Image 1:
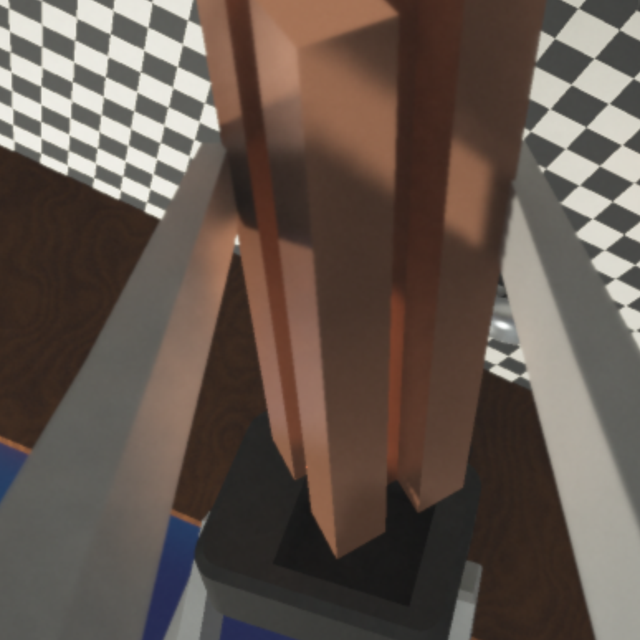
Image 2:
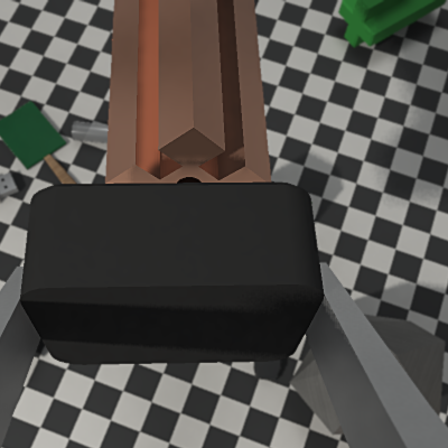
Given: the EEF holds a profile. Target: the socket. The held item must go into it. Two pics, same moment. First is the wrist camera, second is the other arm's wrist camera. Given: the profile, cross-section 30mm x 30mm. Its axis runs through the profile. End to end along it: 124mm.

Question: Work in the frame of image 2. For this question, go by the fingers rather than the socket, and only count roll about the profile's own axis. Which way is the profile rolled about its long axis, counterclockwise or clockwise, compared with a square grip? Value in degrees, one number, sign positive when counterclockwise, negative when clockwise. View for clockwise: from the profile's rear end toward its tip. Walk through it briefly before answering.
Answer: Across its tip, its midline runs from (148, 207) to (235, 158)
Square in the fingers, that would run from (171, 215) to (210, 147)
So it's rolled about 29° counterclockwise
Answer: 29
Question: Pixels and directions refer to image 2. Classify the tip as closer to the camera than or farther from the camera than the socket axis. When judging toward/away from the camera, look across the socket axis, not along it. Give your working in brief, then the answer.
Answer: Image 2: tip at (189, 184), socket at (192, 233)
Image 1: tip at (365, 462), socket at (361, 517)
Let g be the gap along the axis, d the offset away from image 2's camera, and s the offset to the right in image 2
s ≈ -0.4 mm
In image 2 it looks 12.2 mm out along the axis: 0.85 g - 0.53 d = 12.2
In image 1 it looks 11.1 mm out along the axis: 0.4 g + 0.85 d - 0.33 s = 11.1
Solving: g = 17.3 mm, d = 4.8 mm
Answer: Farther
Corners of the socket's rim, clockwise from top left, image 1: (319, 439), (443, 474), (409, 607), (272, 563)
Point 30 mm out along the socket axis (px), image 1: (359, 453)
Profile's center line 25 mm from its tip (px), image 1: (365, 402)
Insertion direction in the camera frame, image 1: [0.00, 0.70, 0.72]
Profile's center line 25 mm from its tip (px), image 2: (187, 108)
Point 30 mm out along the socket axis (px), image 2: (189, 132)
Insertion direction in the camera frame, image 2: [0.03, 0.91, -0.42]
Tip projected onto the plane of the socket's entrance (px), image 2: (190, 243)
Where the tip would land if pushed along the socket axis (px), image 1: (366, 498)
